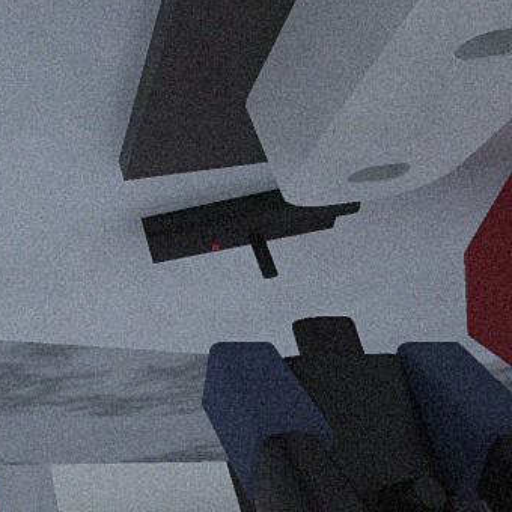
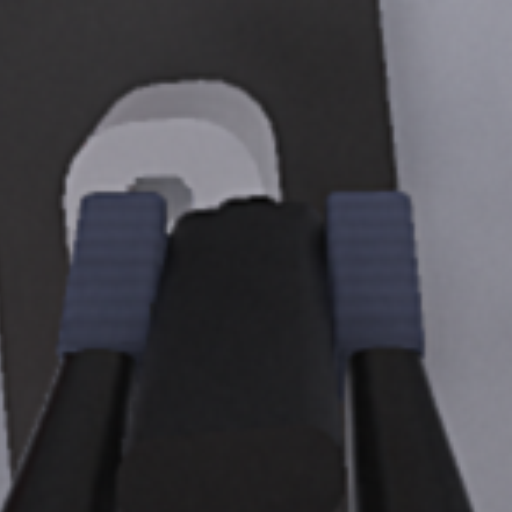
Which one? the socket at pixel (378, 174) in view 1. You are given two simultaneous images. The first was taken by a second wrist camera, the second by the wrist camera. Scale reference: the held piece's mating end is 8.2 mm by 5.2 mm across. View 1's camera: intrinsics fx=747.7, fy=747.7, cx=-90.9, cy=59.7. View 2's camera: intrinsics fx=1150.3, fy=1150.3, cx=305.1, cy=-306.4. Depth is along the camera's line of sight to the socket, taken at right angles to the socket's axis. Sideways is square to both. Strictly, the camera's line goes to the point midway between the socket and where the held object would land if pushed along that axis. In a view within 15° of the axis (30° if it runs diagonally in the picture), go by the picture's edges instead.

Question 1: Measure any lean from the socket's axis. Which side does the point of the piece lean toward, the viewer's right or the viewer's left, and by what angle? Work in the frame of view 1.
The viewer's right, 4°
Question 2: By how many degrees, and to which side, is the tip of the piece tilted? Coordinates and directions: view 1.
4° to the right
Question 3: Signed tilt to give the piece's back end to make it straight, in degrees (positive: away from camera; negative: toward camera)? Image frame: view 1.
+3°
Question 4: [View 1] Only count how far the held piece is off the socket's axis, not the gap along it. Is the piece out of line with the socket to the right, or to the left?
left
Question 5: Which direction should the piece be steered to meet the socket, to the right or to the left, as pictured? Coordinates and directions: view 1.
It should be steered to the right.
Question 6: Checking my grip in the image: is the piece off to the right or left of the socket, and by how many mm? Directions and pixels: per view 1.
Left, 15.0 mm
